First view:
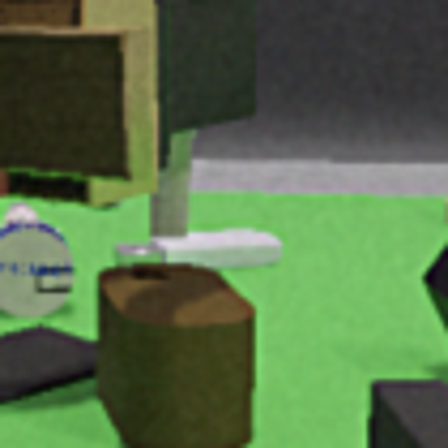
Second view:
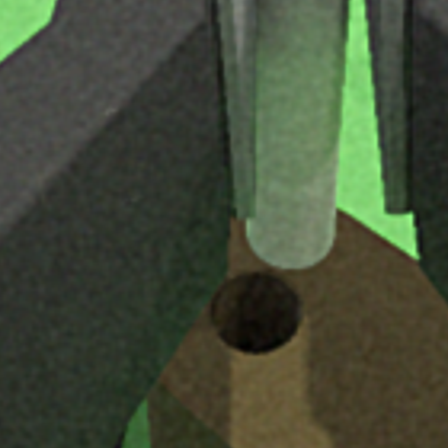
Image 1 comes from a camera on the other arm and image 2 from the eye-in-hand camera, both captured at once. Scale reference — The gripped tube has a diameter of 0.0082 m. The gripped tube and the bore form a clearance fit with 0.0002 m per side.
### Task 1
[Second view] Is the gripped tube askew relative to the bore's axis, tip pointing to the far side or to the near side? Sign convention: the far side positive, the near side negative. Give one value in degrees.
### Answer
0.1
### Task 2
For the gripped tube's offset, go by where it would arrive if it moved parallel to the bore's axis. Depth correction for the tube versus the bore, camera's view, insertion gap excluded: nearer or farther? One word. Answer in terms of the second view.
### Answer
nearer
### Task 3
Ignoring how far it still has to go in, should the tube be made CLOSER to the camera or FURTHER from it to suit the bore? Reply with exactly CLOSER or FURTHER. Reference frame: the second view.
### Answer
CLOSER
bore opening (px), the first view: [149, 275]
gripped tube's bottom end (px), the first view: [168, 234]
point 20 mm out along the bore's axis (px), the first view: [150, 179]
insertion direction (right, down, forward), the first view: [0.00, 0.96, 0.27]
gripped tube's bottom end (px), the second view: [290, 230]
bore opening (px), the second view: [255, 309]
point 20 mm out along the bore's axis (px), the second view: [251, 158]
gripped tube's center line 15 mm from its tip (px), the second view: [296, 112]
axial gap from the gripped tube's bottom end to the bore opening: 8.7 mm
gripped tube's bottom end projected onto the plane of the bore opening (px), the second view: [290, 293]
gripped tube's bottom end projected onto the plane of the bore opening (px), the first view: [167, 275]
